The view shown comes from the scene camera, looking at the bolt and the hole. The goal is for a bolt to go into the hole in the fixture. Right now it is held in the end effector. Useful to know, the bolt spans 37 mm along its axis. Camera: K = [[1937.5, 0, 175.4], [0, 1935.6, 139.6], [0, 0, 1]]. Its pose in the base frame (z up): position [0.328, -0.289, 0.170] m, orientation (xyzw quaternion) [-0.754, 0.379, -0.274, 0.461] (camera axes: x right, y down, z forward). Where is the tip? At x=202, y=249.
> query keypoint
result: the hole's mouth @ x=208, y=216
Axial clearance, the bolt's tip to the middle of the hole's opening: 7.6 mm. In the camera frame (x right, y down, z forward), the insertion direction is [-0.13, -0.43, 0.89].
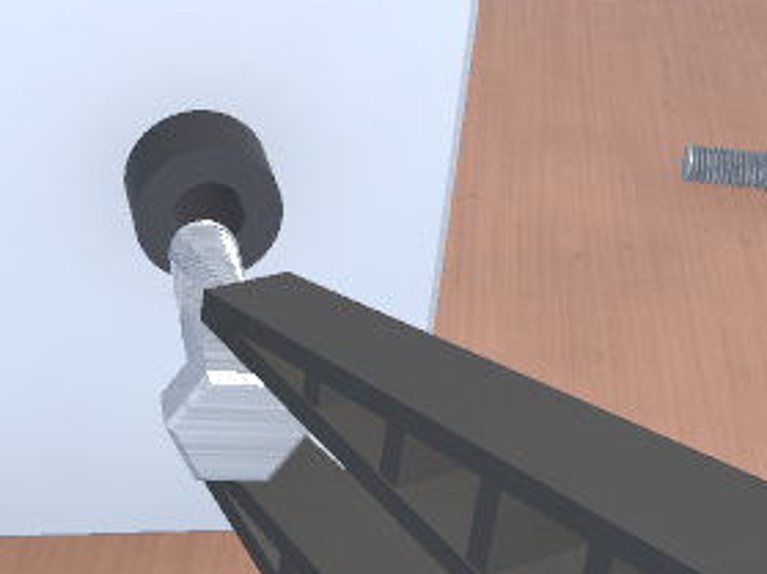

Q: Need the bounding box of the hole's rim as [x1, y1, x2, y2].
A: [171, 183, 245, 248]
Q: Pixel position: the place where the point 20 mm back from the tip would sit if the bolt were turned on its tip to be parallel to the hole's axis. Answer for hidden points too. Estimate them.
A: x=230, y=341
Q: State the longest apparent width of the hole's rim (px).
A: 75 px
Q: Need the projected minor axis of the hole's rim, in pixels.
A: 65 px
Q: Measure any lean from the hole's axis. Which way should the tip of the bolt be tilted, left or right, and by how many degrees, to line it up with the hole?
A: Left, 2.6 degrees
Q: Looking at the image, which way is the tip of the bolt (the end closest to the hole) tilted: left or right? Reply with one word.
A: right
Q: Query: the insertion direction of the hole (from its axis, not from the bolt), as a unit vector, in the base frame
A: [0.75, 0.67, 0.00]
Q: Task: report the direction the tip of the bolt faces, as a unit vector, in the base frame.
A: [0.78, 0.63, 0.00]
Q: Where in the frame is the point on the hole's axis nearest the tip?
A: x=218, y=247
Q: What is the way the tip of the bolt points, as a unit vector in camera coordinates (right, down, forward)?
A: [-0.08, -0.43, 0.90]
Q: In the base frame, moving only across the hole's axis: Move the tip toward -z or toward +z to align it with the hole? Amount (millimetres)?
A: +z, 0.2 mm
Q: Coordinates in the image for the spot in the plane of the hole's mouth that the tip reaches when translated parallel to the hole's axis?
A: x=193, y=218
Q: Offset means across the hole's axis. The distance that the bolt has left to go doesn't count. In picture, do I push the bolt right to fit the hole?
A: Yes
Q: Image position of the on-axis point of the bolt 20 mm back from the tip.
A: x=220, y=340
